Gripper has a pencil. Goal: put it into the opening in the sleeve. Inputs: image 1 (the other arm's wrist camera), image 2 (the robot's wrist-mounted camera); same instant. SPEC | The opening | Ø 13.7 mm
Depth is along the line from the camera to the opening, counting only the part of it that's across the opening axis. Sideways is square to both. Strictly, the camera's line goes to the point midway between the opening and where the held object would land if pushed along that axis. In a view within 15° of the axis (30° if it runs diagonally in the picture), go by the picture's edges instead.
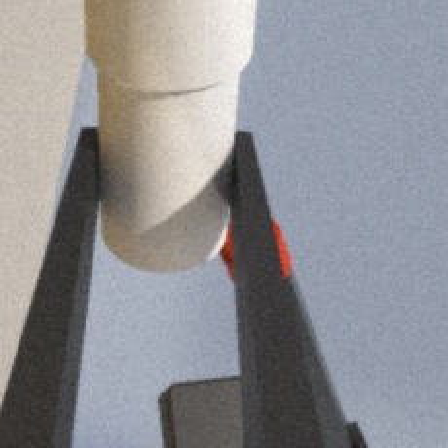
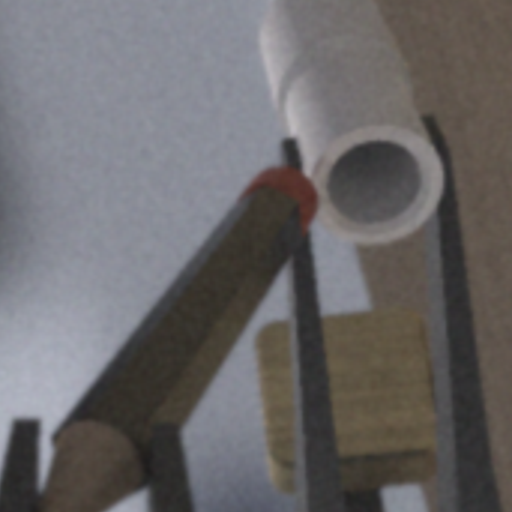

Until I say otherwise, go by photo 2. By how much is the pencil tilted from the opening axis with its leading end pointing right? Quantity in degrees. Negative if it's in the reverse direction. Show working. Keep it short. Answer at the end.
Leading end at (284, 198)
50 mm back along its center line: (178, 347)
If it were straight, that would be at (330, 403)
The difference has a component of 128.1 px left
At about 9.03 px/mm, that's 128.1 / 9.03 = 14.2 mm
Its tail end leans asin(14.2 / 50) = 16° that way, so its leading end points right
Final answer: +16

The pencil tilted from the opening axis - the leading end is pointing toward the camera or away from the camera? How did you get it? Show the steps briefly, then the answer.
Leading end at (284, 198)
50 mm back along its center line: (178, 347)
If it were straight, that would be at (330, 403)
The difference has a component of 77.7 px toward the camera
At about 7.44 px/mm, that's 77.7 / 7.44 = 10.4 mm
Its tail end leans asin(10.4 / 50) = 12° that way, so its leading end points away from the camera
Final answer: Away

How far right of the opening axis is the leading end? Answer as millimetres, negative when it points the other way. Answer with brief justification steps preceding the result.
Leading end at (284, 198), opening at (375, 186)
Gap along the axis ≈ 3.7 mm
Pushed straight in, it lands at (281, 186)
Its miss has a component of 90.1 px left
Scale that way ≈ 7.05 px/mm
Offset = 90.1 / 7.05 = 12.8 mm
Final answer: -12.8

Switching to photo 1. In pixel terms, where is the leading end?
(247, 236)

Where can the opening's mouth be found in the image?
(163, 226)

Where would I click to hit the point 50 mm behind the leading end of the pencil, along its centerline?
(308, 389)

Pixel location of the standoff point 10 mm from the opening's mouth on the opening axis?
(162, 273)

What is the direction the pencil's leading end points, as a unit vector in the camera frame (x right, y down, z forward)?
[-0.30, -0.72, -0.62]

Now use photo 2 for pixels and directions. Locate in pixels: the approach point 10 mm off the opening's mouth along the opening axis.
(387, 218)

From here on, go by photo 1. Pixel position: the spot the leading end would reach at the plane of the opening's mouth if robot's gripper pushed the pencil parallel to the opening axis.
(249, 218)
